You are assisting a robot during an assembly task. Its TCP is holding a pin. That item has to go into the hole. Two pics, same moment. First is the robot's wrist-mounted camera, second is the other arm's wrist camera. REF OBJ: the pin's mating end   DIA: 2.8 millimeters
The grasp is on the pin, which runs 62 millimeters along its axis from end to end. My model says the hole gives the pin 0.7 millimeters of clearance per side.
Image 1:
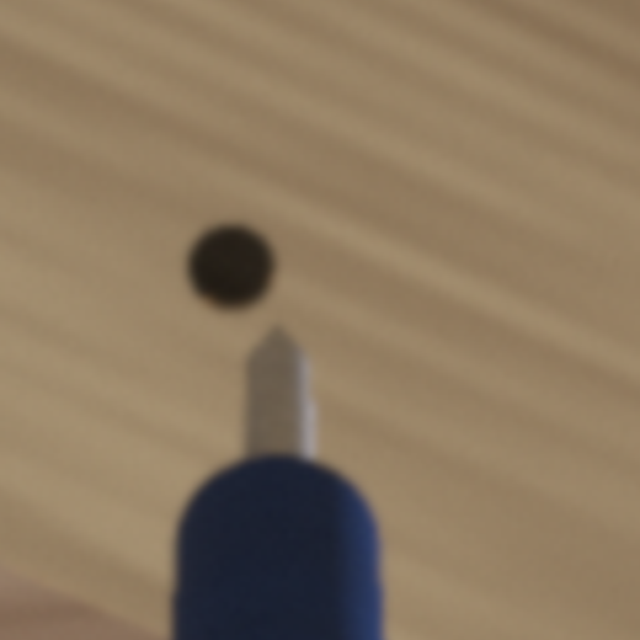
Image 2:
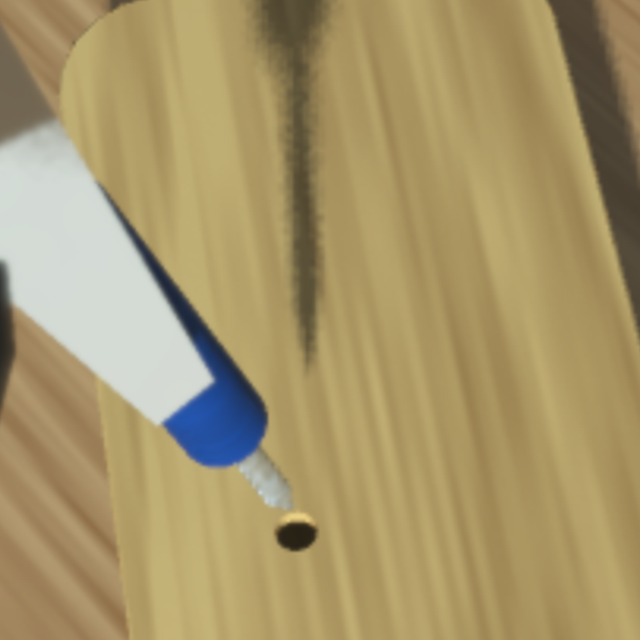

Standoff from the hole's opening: 9 mm
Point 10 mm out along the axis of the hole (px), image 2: [288, 482]
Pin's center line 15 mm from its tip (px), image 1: [277, 484]
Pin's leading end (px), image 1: [277, 328]
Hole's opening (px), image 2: [296, 531]
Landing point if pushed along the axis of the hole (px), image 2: [297, 550]

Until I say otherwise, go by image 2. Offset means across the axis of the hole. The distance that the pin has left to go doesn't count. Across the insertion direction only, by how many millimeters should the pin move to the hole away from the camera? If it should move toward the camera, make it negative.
+2 mm
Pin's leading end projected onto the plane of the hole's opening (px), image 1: [269, 290]
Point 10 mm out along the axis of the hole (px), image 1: [238, 310]
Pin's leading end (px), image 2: [290, 508]
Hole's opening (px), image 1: [231, 268]

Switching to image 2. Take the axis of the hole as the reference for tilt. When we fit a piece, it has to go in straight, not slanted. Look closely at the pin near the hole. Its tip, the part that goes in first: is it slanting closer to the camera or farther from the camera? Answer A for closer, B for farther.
B

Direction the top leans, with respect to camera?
Toward the camera.
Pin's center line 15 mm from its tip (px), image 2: [241, 447]

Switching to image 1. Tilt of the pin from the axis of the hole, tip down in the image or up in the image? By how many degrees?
13° up

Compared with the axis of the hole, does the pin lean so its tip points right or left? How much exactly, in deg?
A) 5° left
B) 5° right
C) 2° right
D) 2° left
C

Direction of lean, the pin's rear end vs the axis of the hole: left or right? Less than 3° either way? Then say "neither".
neither
